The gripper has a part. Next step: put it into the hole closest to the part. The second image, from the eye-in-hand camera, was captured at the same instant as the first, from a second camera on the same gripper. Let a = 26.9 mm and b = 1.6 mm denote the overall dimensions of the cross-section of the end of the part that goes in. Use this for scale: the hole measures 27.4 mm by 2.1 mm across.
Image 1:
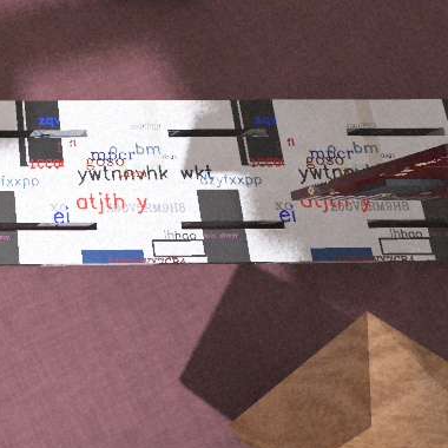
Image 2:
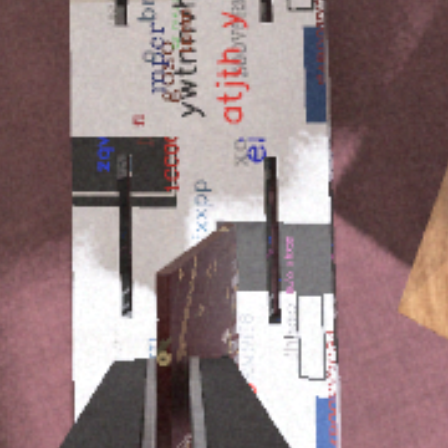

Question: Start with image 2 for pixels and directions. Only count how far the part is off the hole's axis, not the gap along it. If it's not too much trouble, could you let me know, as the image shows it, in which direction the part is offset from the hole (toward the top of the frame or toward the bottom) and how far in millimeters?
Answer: Toward the bottom of the frame, 4 mm
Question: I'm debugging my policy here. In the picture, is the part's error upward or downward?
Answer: Downward
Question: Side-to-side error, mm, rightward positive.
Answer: 2 mm
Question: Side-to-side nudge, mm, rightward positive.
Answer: -2 mm
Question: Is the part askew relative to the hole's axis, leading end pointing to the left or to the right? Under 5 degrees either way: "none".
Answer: none
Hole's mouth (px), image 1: (233, 224)
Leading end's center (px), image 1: (362, 196)
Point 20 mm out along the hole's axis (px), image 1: (287, 210)
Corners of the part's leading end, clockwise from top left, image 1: (289, 192), (432, 192), (434, 200), (291, 200)
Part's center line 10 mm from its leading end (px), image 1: (412, 183)
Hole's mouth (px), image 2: (272, 240)
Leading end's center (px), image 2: (232, 329)
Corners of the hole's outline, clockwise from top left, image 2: (263, 156), (276, 156), (280, 325), (268, 324)
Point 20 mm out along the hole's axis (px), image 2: (250, 261)
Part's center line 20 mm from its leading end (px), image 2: (197, 370)
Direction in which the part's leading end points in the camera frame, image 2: [0.27, 0.09, 0.96]
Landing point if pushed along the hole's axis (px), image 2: (285, 266)
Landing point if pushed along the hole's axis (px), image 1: (218, 233)
